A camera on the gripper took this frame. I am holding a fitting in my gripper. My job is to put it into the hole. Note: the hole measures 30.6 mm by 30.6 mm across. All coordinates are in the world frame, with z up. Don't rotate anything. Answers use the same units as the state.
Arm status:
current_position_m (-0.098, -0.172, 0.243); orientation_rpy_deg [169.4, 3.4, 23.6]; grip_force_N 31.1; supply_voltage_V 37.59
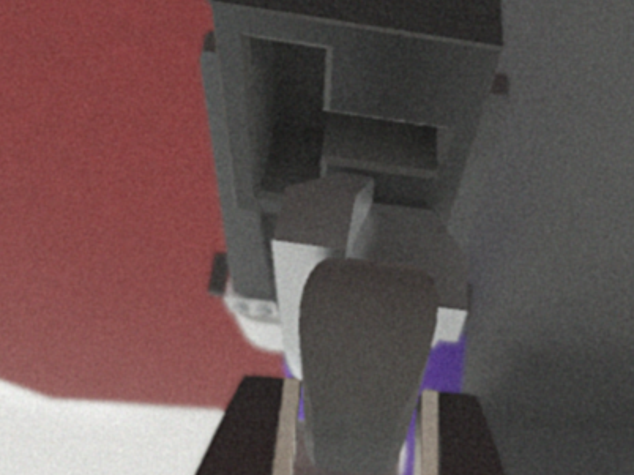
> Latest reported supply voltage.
37.59 V
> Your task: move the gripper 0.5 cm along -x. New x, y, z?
(-0.103, -0.172, 0.243)
